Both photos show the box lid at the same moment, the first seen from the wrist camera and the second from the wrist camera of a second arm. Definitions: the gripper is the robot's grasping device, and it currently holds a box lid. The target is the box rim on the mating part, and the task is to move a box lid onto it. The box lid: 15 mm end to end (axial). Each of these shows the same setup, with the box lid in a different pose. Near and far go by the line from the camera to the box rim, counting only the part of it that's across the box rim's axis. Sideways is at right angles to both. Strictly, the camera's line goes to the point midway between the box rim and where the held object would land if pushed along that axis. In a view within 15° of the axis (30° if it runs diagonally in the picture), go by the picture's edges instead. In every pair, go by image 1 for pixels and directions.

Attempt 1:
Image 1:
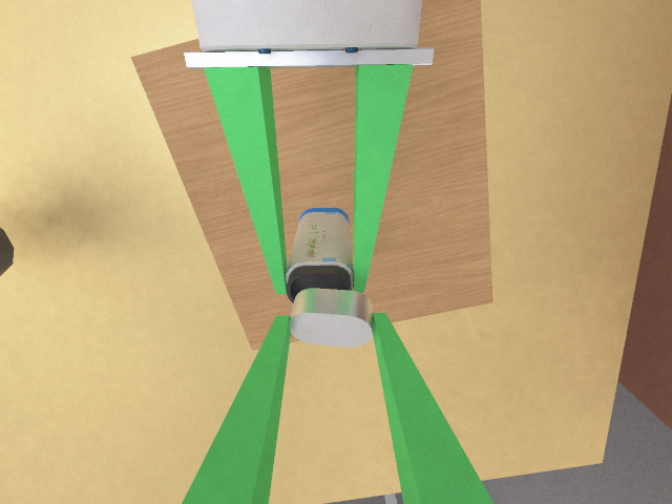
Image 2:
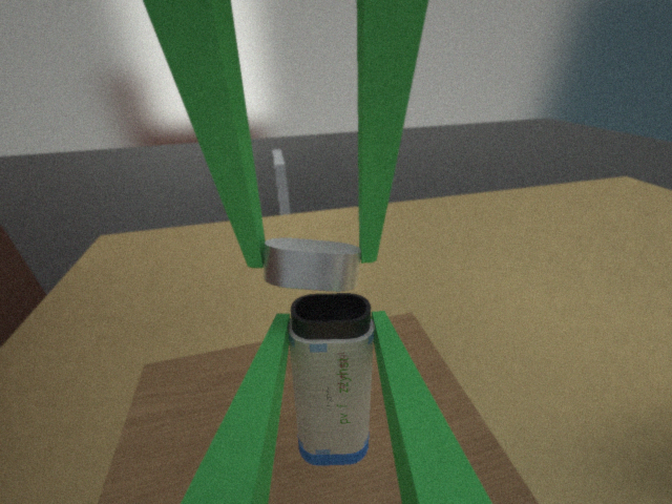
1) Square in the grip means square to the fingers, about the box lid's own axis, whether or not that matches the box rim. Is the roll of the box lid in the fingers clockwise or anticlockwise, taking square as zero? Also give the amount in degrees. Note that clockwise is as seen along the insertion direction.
1° anticlockwise
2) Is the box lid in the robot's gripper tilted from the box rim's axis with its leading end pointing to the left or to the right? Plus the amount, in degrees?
5° right
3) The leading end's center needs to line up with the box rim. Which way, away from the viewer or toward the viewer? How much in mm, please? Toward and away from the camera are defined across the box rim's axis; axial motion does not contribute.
2.4 mm away
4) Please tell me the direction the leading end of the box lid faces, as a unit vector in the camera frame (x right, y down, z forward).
[0.11, -0.66, 0.74]

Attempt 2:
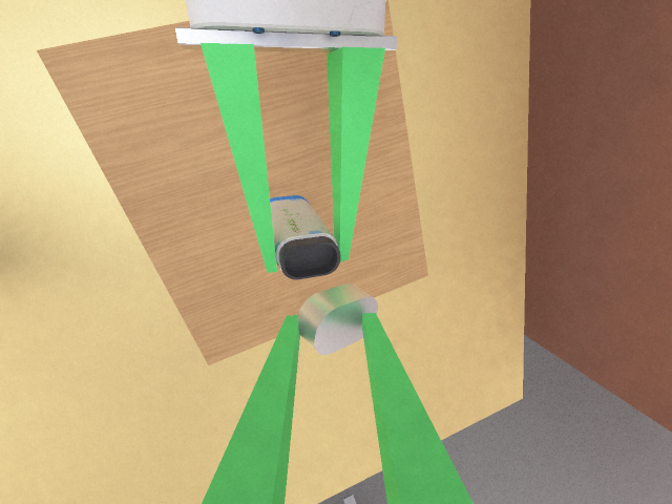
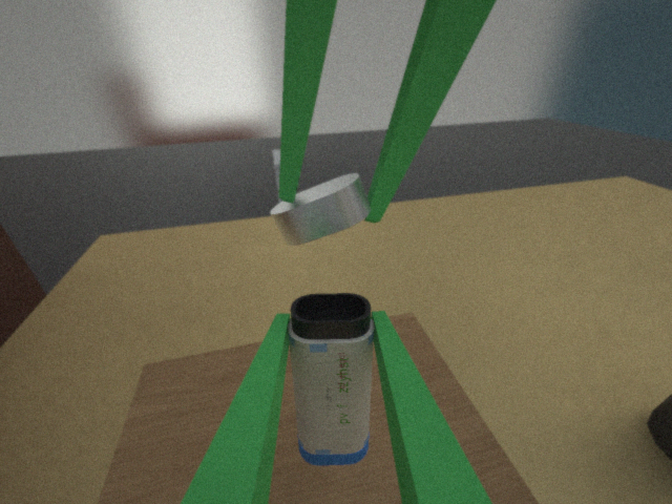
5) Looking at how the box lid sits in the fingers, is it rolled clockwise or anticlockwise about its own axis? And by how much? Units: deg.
9° clockwise
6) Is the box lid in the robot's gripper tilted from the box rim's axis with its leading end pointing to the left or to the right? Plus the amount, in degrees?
20° left
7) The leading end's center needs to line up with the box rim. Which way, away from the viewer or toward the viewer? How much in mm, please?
9.5 mm toward
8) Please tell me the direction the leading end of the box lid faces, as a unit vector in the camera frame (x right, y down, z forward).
[-0.63, -0.36, 0.69]

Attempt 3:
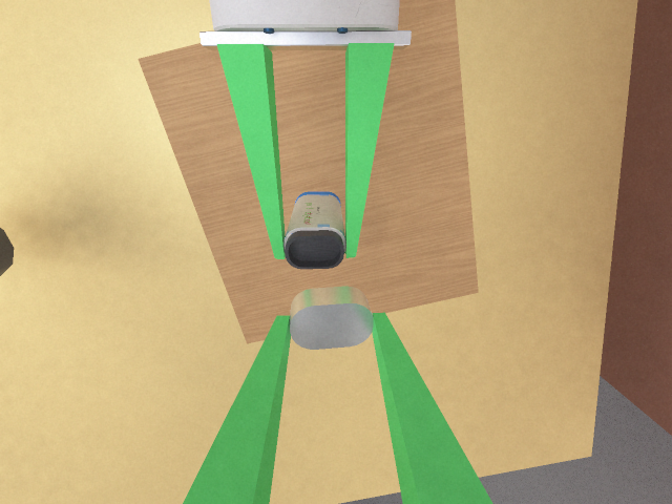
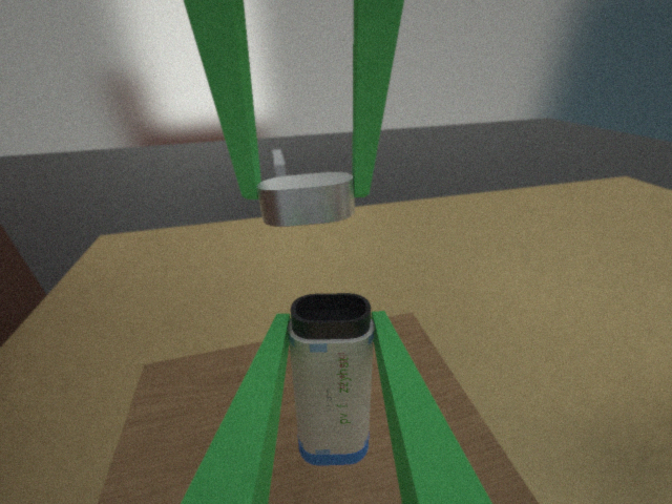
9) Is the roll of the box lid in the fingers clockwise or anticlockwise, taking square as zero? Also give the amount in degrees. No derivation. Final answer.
0°
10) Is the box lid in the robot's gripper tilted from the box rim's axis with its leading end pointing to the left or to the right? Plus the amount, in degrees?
4° left
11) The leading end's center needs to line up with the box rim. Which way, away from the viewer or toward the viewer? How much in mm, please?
12.4 mm toward
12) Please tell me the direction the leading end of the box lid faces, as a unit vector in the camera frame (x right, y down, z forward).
[-0.10, -0.43, 0.90]

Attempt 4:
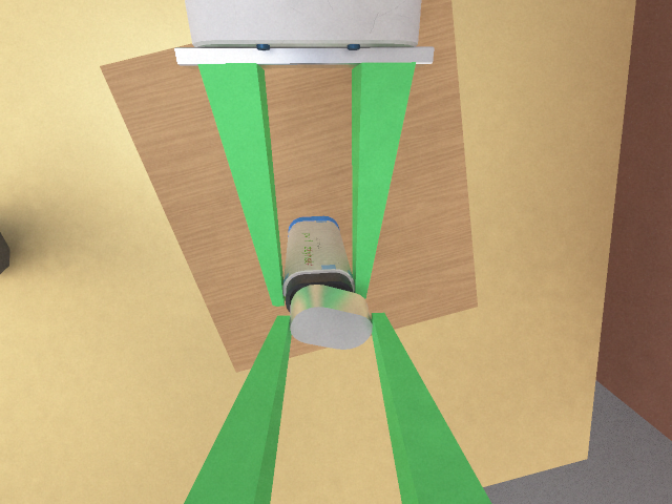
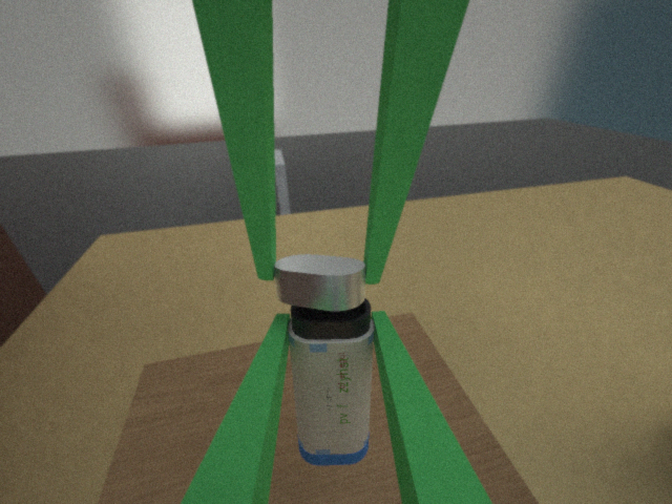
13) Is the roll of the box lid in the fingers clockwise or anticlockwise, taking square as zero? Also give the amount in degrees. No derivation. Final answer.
24° clockwise
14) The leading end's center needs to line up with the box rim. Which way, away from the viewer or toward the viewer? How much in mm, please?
0.5 mm toward
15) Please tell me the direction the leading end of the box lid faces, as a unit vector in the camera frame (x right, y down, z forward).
[-0.10, -0.59, 0.80]
